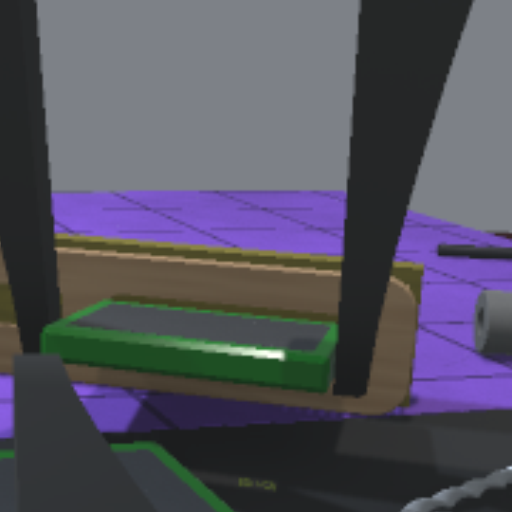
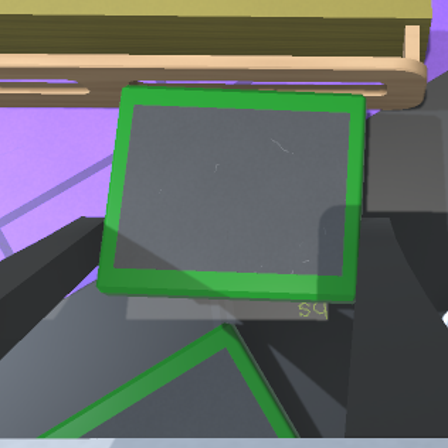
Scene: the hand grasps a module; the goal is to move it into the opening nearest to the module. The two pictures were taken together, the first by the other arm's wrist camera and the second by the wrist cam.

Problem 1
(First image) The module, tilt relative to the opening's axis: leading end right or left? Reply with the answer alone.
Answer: Right

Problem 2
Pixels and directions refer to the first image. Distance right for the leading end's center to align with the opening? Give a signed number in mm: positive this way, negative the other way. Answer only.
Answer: 3

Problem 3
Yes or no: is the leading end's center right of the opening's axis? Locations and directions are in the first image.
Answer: No

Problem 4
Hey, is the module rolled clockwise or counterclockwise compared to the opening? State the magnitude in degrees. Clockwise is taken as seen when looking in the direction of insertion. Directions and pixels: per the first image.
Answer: 0°

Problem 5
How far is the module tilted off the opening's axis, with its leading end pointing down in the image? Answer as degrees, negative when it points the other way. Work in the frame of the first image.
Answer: 5

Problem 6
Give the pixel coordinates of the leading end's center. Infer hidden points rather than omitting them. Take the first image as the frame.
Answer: (221, 326)

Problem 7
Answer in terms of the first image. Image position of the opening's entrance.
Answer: (236, 327)

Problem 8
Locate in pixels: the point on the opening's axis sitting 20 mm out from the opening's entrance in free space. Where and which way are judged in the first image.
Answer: (223, 349)

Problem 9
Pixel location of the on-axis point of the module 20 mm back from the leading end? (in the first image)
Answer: (204, 339)

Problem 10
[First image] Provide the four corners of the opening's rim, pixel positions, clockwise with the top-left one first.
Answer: (108, 293), (373, 317), (369, 363), (106, 336)

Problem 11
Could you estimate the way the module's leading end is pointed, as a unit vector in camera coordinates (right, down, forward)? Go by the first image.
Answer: [0.31, -0.12, 0.94]

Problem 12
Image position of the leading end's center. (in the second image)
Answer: (246, 93)

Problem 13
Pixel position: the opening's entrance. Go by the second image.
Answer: (260, 88)

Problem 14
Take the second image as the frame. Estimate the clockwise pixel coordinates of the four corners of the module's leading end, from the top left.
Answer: (127, 84), (361, 93), (362, 101), (133, 93)

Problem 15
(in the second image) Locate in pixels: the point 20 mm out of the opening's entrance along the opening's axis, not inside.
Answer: (257, 175)

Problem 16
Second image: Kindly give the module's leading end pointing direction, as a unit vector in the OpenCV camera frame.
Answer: [0.03, -0.96, 0.27]

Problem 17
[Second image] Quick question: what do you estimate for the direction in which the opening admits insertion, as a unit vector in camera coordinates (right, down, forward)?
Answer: [0.00, -0.98, 0.18]

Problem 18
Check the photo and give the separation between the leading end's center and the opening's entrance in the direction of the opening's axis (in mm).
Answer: 1

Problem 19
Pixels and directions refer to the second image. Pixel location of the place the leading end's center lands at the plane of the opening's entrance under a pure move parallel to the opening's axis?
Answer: (246, 88)

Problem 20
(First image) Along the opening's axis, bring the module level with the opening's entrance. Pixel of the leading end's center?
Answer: (222, 325)
